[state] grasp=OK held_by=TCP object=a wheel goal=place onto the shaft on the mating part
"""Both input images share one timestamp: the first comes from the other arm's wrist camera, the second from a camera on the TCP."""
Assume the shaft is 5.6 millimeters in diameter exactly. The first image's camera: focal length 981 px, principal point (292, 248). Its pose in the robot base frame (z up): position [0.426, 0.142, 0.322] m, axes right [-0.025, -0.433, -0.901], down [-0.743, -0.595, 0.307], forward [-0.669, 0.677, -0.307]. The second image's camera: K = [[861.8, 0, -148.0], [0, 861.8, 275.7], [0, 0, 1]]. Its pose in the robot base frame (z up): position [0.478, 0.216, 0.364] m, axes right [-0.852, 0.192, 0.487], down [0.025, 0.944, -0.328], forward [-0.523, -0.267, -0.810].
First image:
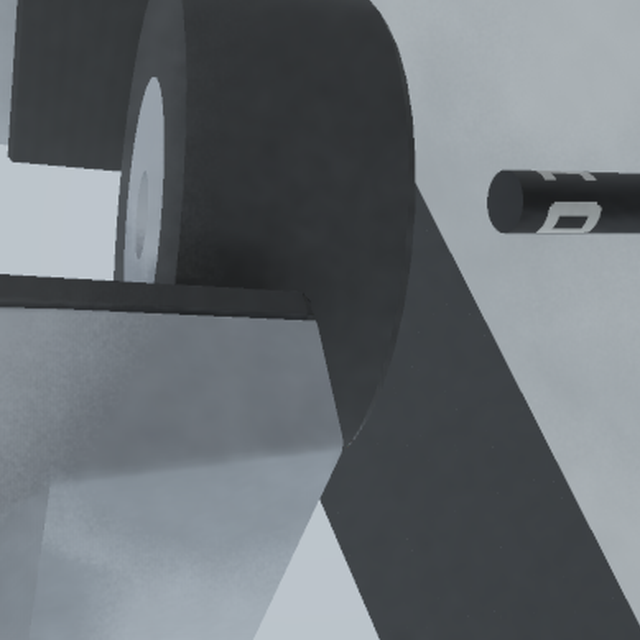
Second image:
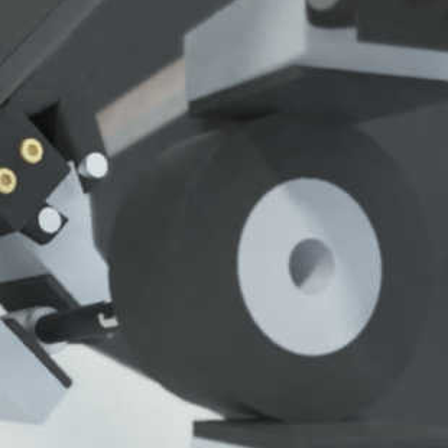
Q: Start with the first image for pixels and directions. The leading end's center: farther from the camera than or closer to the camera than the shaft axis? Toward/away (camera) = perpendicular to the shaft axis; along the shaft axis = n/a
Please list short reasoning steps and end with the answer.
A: The first image: leading end at (327, 229), shaft at (504, 201)
The second image: leading end at (224, 272), shaft at (144, 309)
Let g be the gap along the axis, d the offset away from the first image's camera, and s the offset downward in the first image
s ≈ 2.5 mm
In the first image it looks 13.8 mm out along the axis: 0.84 g + 0.55 d - 0.01 s = 13.8
In the second image it looks -2.8 mm across the axis (down is positive): 0.85 d - 0.53 s = -2.8
Solving: g = 17.6 mm, d = -1.7 mm
So: Closer
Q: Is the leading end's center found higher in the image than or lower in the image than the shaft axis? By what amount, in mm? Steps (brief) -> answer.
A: Leading end at (327, 229), shaft at (504, 201)
Gap along the axis ≈ 17.6 mm
Pushed straight on, it lands at (515, 230)
Its miss has a component of 28.5 px down in the image
Scale that way ≈ 11.48 px/mm
Offset = 28.5 / 11.48 = 2.5 mm
So: Lower, 2.5 mm
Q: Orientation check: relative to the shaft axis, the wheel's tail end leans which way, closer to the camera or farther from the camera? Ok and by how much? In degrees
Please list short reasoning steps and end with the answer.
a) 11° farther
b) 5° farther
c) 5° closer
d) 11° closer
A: If it were straight, the wheel would be seen about 67° from end-on
It's seen about 72° from end-on
Its tail end leans 72 - 67 = 5° farther from the camera, so its leading end points closer to the camera
So: b
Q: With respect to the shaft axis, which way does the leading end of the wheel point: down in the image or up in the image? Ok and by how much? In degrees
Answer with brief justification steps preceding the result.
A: Leading end at (327, 229)
10 mm back along its center line: (203, 219)
If it were straight, that would be at (206, 229)
The difference has a component of 9.3 px up in the image
At about 13.06 px/mm, that's 9.3 / 13.06 = 0.7 mm
Its tail end leans asin(0.7 / 10) = 4° that way, so its leading end points down in the image
So: Down, 4°
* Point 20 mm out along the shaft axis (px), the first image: (291, 198)
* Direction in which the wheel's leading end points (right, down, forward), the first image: [0.96, 0.07, 0.27]
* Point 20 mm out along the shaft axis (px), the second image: (234, 291)
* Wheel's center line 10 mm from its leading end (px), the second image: (281, 268)
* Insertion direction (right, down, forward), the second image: [-0.27, 0.16, 0.95]
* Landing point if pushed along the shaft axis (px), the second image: (146, 290)
